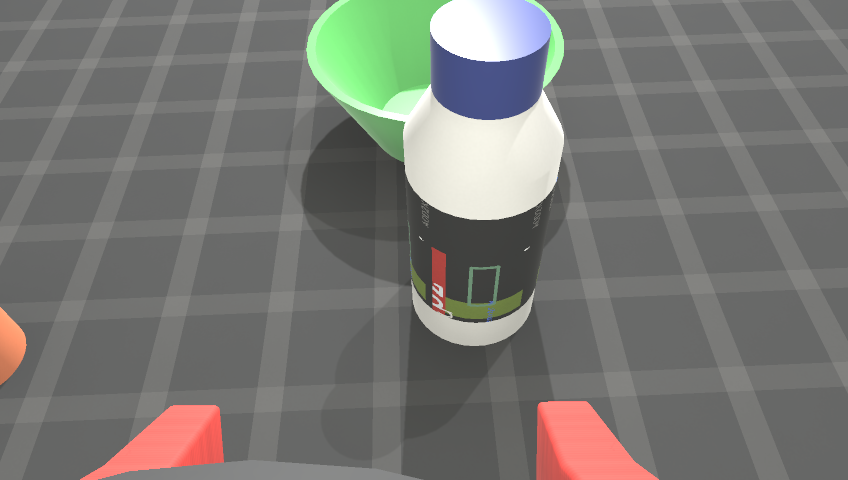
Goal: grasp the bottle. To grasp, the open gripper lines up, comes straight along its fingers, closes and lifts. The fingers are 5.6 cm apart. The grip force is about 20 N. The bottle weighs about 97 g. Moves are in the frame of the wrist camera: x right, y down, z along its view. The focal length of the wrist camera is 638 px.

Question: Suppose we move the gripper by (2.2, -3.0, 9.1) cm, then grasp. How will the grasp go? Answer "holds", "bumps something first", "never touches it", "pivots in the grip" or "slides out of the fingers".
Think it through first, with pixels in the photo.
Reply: Open fingertips: (379, 262) and (553, 259)
Their height above the table: 2.9 cm
Way in: clear.
The fingers overlap it by 2.6 cm from their tips.
Width at the pads: 4.2 cm
Once gripped, the pads press on it about 5° from head-on.
Weight: about 97 g
Center of mass: (478, 204)
The pads can hold that.
Answer: holds
